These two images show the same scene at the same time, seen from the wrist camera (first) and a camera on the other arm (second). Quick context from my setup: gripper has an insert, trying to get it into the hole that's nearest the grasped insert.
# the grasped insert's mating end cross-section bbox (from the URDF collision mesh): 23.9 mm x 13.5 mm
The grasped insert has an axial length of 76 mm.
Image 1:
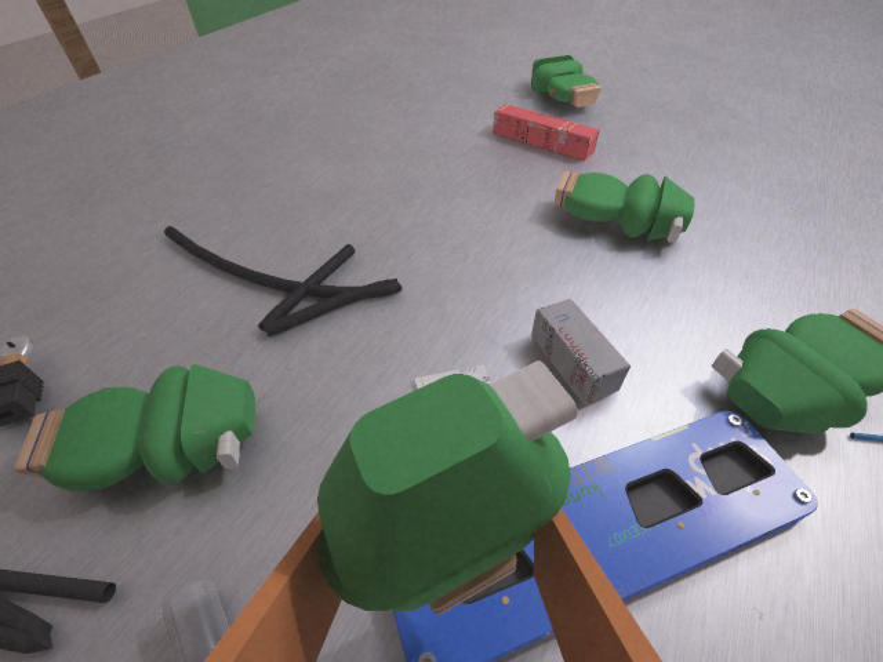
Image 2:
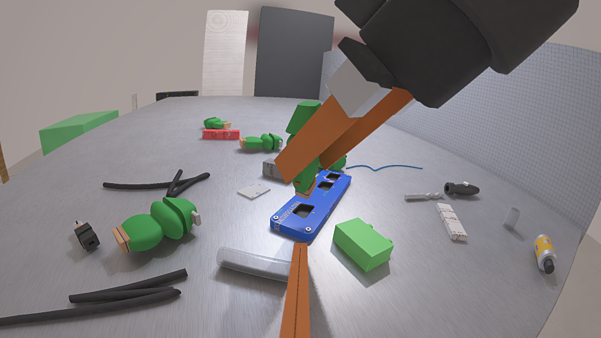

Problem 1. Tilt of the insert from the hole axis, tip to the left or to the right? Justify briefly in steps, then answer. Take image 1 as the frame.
Tip at (466, 568)
50 mm back along its center line: (445, 498)
If it were straight, that would be at (473, 491)
The difference has a component of 28.2 px to the left
At about 5.46 px/mm, that's 28.2 / 5.46 = 5.2 mm
Its tail end leans asin(5.2 / 50) = 6° that way, so its tip points to the right
Final answer: Right
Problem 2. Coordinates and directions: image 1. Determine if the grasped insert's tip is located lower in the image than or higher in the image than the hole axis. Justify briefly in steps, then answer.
Tip at (466, 568), hole at (491, 564)
Gap along the axis ≈ 27.2 mm
Pushed straight in, it lands at (463, 592)
Its miss has a component of 28.2 px toward the bottom of the picture
Scale that way ≈ 3.51 px/mm
Offset = 28.2 / 3.51 = 8.0 mm
Final answer: Lower
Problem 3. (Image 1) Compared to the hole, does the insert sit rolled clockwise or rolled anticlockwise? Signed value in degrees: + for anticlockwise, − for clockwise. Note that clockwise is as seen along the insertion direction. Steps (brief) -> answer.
Across its tip, its midline runs from (428, 589) to (502, 547)
Matched to the hole, that would run from (426, 585) to (504, 551)
So it's rolled about 6° anticlockwise
Final answer: 6
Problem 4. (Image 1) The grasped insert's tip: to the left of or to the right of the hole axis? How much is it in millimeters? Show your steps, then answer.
Tip at (466, 568), hole at (491, 564)
Gap along the axis ≈ 27.2 mm
Pushed straight in, it lands at (463, 592)
Its miss has a component of 29.1 px to the left
Scale that way ≈ 3.18 px/mm
Offset = 29.1 / 3.18 = 9.2 mm
Final answer: 9.2 mm left
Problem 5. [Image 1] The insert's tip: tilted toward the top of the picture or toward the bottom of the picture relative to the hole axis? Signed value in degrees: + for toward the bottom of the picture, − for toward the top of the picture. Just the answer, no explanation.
-1
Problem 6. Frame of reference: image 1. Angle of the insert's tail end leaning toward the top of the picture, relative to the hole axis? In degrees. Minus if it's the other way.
-1
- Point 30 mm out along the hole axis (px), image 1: (498, 533)
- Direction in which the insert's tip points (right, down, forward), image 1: [0.11, 0.64, 0.76]
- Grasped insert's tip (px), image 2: (305, 191)
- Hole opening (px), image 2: (303, 209)
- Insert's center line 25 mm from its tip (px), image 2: (306, 165)
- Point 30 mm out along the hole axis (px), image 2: (306, 182)
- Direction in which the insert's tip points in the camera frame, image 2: [-0.03, 0.89, 0.46]
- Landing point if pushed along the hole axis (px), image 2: (302, 216)
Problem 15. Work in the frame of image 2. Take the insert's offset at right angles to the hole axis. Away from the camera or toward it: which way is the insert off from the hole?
toward
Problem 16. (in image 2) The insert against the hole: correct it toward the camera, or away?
away
